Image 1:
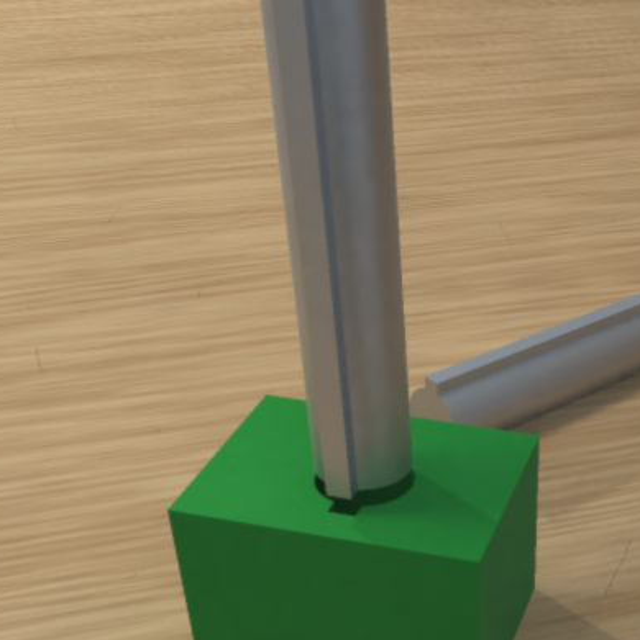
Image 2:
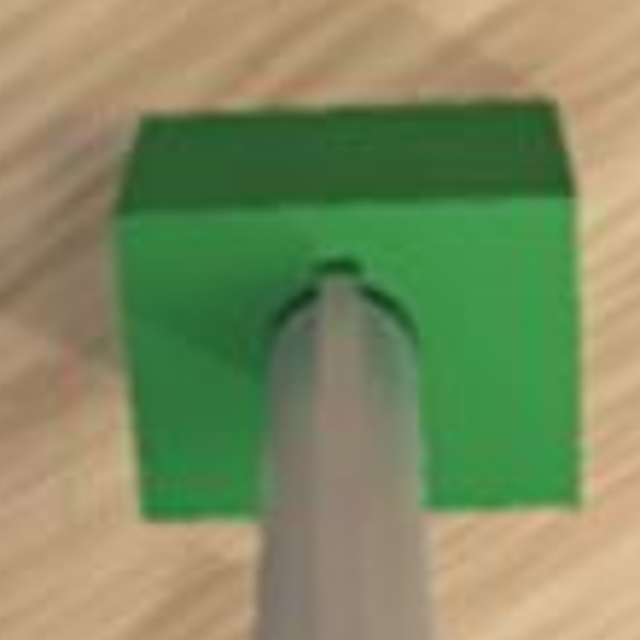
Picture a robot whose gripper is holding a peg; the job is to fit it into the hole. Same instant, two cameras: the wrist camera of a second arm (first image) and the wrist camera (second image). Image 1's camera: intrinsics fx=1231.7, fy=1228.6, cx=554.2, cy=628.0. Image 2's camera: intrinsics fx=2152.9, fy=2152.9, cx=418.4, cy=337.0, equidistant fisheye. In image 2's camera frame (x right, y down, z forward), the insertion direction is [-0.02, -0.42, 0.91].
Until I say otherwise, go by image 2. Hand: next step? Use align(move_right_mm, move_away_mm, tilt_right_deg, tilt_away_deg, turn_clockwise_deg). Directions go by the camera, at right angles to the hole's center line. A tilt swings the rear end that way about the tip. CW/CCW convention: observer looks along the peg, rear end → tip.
align(0.0, 0.0, -1, -1, -1)
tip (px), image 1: [363, 463]
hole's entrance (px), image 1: [364, 478]
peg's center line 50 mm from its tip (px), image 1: [332, 104]
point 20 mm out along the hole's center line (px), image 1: [355, 354]
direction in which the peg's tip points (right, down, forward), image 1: [-0.02, 0.78, 0.63]
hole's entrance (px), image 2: [342, 349]
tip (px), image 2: [341, 360]
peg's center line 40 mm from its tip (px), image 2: [343, 576]
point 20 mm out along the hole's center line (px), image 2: [339, 443]
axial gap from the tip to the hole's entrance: 2.5 mm
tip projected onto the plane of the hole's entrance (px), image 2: [342, 349]
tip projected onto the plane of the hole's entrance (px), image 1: [364, 478]
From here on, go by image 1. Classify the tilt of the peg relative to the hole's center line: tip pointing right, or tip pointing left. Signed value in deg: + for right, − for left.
1
